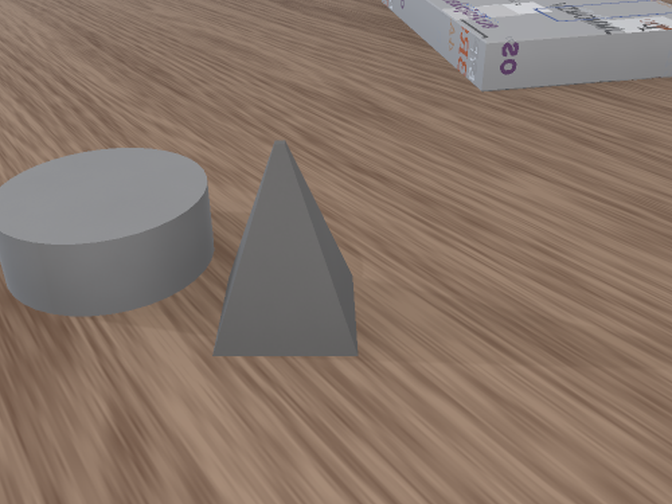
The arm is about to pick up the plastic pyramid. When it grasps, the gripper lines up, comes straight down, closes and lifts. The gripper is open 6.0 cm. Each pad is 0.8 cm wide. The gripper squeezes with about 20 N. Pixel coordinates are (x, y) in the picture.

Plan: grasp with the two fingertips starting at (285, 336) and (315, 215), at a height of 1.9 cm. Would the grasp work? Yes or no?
Yes
